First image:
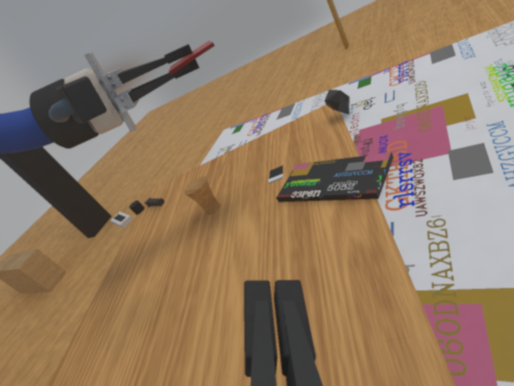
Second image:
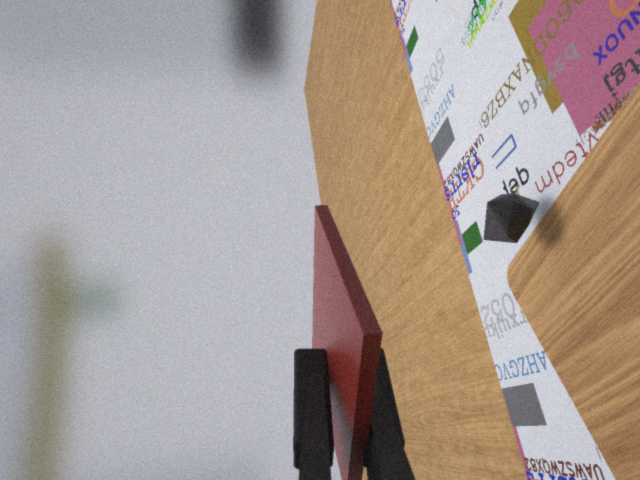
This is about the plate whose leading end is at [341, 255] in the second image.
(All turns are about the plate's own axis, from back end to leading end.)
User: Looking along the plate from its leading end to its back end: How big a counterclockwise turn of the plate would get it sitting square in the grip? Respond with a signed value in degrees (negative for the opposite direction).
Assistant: -8
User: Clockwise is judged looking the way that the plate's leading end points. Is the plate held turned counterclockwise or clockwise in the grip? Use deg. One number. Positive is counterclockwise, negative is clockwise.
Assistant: -8
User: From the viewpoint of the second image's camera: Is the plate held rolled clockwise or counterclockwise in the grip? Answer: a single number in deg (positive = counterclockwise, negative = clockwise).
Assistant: +8
